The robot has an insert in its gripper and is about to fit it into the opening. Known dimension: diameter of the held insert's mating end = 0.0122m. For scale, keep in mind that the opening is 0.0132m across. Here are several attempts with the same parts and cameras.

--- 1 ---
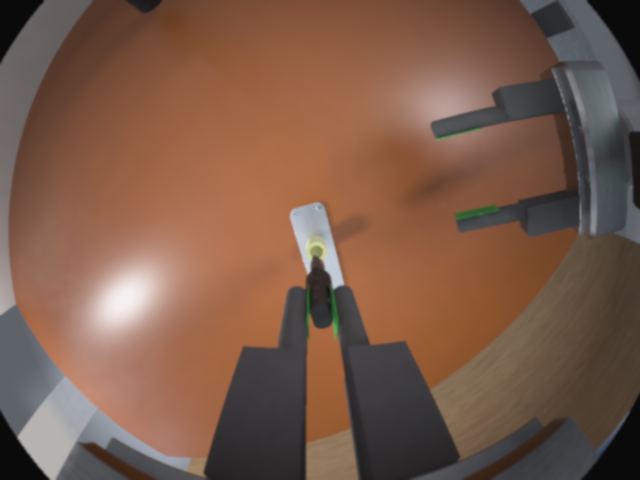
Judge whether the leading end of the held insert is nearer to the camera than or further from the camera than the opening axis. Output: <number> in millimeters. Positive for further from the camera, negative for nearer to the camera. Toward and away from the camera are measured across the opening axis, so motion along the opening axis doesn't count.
0.0
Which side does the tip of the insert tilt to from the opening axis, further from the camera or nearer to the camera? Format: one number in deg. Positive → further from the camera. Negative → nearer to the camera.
0
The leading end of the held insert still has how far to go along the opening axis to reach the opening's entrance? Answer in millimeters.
Unclear from this far: probably 25 to 47 mm. A closer look would settle it.

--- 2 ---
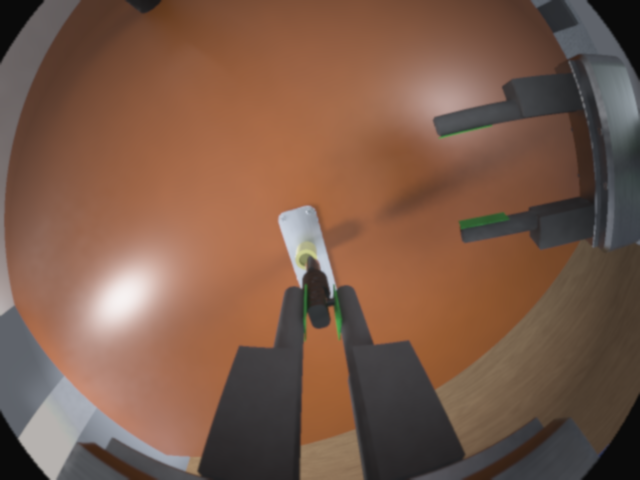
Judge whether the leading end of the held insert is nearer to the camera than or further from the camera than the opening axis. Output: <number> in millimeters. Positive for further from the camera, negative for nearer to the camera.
-1.2
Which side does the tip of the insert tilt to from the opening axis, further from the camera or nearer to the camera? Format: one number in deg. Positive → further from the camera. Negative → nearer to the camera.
2
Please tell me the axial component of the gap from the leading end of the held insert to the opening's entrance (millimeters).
12.0 mm

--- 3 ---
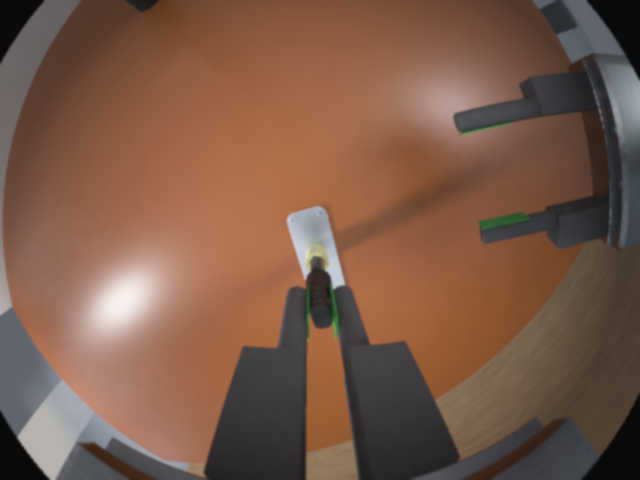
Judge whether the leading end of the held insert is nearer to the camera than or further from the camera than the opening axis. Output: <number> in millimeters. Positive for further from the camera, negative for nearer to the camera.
0.3
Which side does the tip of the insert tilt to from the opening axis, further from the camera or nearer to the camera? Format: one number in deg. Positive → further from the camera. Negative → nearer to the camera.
0
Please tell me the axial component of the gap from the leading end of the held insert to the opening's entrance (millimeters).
0.1 mm

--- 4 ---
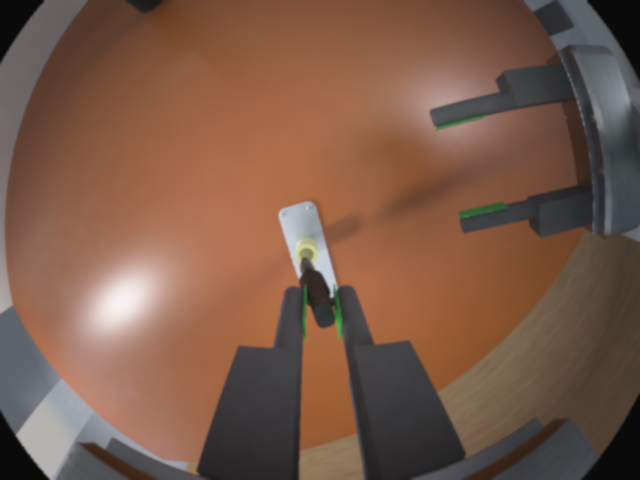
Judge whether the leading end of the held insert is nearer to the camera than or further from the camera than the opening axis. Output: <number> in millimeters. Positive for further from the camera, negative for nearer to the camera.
4.6
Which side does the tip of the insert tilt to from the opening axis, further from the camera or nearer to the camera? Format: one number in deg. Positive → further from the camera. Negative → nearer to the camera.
1
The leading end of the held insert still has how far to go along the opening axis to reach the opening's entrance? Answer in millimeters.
Unclear from this far: probably 9 to 30 mm. A closer look would settle it.

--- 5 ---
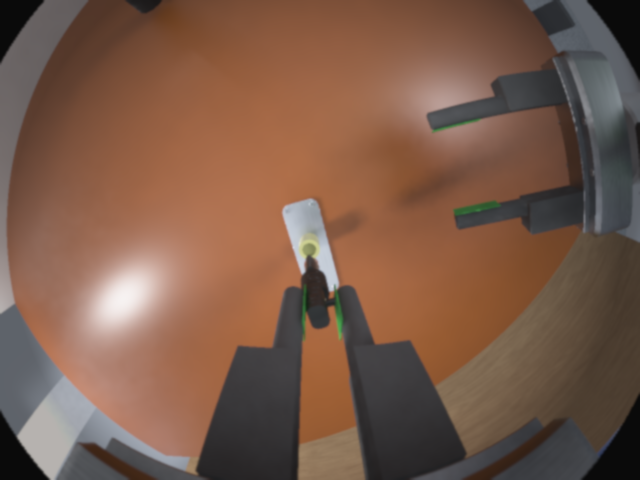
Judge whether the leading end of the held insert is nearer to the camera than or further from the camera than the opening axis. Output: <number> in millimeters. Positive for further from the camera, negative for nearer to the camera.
3.6
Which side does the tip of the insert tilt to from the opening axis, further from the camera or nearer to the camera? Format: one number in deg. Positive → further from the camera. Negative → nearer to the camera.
0
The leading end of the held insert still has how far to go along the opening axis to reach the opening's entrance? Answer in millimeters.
Unclear from this far: probably 19 to 41 mm. A closer look would settle it.
